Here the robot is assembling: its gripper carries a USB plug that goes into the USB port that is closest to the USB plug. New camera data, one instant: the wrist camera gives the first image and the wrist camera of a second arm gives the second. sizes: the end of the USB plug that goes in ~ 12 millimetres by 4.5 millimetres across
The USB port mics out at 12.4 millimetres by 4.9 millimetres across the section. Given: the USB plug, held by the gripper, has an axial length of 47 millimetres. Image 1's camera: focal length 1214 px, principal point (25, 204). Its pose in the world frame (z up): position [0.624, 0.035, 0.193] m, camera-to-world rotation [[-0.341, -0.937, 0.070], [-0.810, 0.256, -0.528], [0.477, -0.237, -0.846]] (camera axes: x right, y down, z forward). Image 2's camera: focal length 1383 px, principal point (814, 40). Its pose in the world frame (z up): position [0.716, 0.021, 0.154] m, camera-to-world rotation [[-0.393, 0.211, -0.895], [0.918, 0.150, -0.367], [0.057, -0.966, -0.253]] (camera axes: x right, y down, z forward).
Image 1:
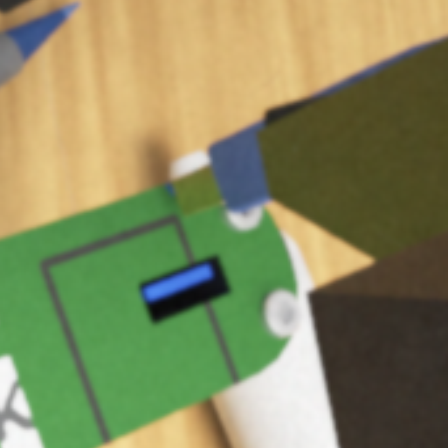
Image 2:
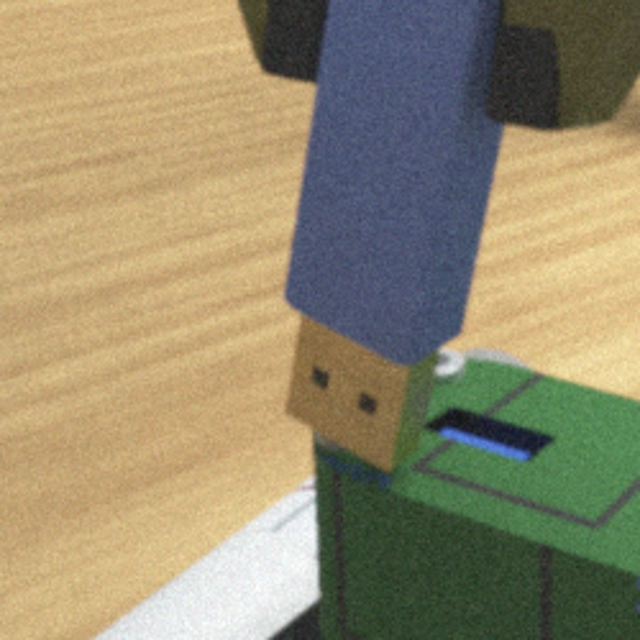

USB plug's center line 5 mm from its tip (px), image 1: (240, 175)
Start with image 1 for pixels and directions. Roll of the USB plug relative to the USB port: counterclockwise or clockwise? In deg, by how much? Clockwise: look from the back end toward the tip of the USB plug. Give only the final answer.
0 deg
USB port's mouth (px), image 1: (185, 288)
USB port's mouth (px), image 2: (488, 432)
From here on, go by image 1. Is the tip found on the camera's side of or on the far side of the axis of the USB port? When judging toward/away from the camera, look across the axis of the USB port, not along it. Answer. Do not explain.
far side
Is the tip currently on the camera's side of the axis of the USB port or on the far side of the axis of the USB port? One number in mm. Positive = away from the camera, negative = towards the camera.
7.6
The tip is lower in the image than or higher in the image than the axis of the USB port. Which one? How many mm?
10.0 mm higher
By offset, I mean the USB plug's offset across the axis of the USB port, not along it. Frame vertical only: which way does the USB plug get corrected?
Toward the bottom
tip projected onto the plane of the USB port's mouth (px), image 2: (352, 461)
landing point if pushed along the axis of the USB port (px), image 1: (204, 189)
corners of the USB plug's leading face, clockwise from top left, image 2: (282, 414), (318, 393), (420, 450), (387, 474)
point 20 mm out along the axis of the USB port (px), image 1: (304, 252)
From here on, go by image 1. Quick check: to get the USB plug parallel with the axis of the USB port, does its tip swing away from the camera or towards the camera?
towards
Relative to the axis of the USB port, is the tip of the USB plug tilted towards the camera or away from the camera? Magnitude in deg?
12 deg away
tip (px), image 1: (220, 183)
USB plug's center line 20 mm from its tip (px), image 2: (386, 240)
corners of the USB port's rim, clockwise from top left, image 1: (136, 284), (217, 253), (232, 292), (152, 325)
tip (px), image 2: (351, 432)
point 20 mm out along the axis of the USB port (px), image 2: (488, 237)
